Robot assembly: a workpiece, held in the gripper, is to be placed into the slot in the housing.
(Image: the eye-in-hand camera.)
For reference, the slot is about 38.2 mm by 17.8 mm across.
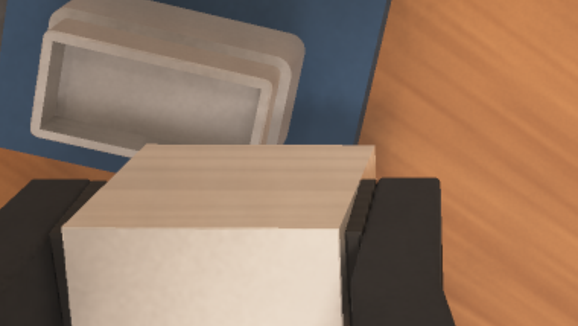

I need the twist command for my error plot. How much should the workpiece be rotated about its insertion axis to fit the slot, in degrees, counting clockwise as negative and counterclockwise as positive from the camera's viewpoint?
-14°
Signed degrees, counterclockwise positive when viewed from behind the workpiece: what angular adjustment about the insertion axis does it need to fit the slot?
-14
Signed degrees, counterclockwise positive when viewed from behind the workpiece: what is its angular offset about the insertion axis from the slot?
+14
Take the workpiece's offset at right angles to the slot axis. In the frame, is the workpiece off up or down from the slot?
down
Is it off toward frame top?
No
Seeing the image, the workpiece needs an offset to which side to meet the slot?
The left
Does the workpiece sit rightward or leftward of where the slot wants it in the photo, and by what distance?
Rightward, 26 mm
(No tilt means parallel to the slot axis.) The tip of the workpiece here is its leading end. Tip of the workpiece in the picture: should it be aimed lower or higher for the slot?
higher
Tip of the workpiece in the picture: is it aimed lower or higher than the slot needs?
lower
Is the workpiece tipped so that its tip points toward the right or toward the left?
Its tip points toward the right.
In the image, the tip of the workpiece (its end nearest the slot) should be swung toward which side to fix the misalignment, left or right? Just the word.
left
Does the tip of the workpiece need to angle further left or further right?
Further left
